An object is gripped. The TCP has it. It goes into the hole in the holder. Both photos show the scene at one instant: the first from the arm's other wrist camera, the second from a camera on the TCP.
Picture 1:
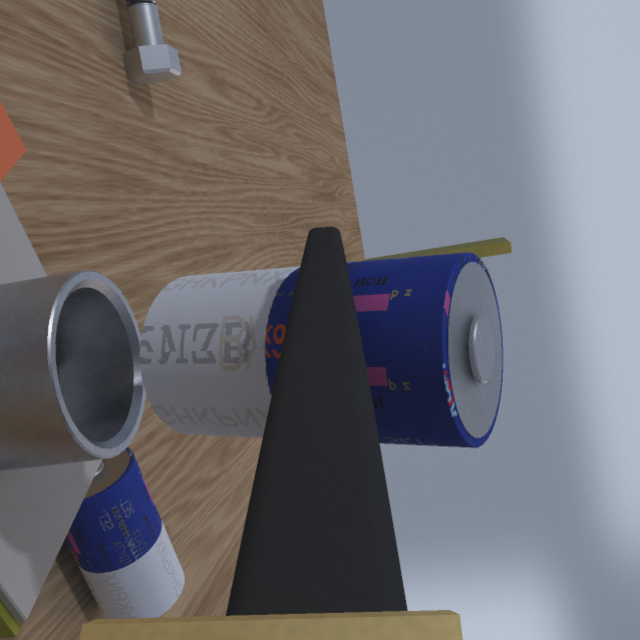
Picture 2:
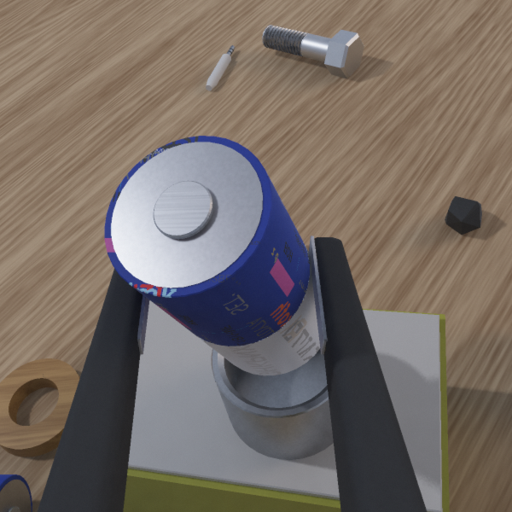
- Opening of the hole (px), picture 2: [279, 351]
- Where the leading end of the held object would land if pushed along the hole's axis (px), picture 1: [102, 367]
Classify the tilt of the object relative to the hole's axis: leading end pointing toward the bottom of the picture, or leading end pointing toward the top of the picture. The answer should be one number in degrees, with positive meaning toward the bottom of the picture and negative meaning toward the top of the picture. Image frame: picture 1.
-5
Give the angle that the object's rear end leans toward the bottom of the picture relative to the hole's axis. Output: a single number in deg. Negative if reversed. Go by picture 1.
+5
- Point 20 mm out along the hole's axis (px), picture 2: [270, 311]
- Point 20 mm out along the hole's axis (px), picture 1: [191, 350]
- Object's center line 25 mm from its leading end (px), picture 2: [242, 280]
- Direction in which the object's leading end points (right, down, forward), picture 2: [0.31, 0.43, 0.85]
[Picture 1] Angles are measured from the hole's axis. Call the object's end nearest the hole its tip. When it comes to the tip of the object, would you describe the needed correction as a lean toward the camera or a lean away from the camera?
Toward
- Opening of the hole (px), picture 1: [104, 362]
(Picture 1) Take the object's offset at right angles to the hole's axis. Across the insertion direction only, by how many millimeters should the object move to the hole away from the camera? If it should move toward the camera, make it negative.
+0.8 mm
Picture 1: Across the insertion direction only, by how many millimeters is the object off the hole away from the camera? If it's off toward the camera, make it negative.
-0.8 mm
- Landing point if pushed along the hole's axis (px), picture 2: [279, 355]
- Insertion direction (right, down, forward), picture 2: [0.17, 0.68, 0.71]
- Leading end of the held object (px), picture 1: [194, 354]
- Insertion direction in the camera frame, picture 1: [-0.97, 0.15, 0.18]
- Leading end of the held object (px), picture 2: [270, 313]
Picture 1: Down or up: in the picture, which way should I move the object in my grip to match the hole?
up
